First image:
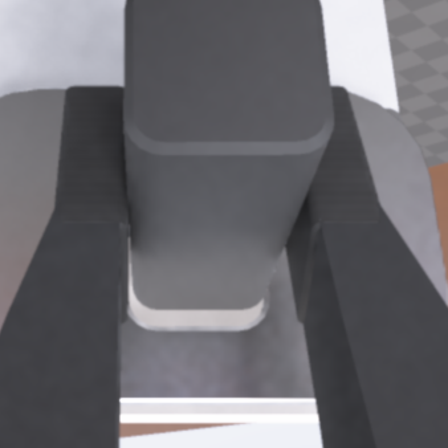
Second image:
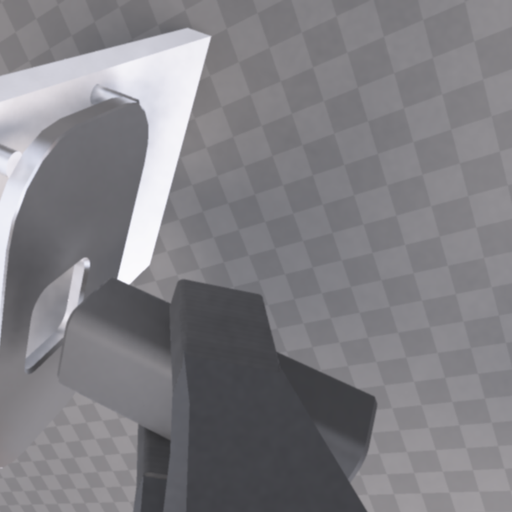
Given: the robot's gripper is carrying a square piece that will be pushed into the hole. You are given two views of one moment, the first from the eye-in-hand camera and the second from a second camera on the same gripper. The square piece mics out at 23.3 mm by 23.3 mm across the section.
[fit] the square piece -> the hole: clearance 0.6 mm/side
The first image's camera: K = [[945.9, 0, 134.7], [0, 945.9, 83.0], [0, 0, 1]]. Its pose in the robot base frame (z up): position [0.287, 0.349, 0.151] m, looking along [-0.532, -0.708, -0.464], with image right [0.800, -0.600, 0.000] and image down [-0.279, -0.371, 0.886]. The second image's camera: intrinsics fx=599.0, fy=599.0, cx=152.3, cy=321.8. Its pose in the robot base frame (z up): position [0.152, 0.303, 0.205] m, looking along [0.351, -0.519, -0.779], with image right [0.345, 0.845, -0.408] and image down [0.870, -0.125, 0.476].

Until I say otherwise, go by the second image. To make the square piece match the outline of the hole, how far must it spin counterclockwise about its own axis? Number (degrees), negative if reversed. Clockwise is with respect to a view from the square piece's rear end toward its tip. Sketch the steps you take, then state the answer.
Across its tip, its midline runs from x=77, y=360 to x=90, y=293
Matched to the hole, that would run from x=77, y=360 to x=90, y=293
So it's rolled about 0°
=> 0
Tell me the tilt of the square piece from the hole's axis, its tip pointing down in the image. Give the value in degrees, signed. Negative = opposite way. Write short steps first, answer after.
Tip at x=83, y=328
50 mm back along its center line: x=272, y=419
If it were straight, that would be at x=272, y=420
The difference has a component of 1.0 px up in the image
At about 4.39 px/mm, that's 1.0 / 4.39 = 0.2 mm
Its rear end leans asin(0.2 / 50) = 0° that way
=> 0
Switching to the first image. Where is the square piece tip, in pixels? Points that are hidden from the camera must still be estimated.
x=197, y=246
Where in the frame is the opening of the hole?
x=195, y=258
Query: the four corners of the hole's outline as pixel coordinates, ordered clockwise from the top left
x=129, y=196, x=257, y=195, x=266, y=324, x=128, y=325
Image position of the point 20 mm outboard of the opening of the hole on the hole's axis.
x=201, y=222
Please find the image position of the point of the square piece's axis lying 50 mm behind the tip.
x=215, y=127
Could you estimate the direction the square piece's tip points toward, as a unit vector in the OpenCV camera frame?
[0.01, 0.46, 0.89]
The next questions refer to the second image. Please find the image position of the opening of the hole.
x=58, y=315
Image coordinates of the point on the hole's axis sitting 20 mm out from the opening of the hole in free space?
x=128, y=350
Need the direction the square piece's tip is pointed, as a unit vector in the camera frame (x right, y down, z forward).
[-0.89, -0.41, 0.21]
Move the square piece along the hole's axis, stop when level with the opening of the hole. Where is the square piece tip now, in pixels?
x=58, y=315
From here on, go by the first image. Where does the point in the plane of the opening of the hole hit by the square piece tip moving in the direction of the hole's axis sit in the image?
x=195, y=258
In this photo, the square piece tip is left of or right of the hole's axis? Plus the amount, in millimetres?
0.0 mm
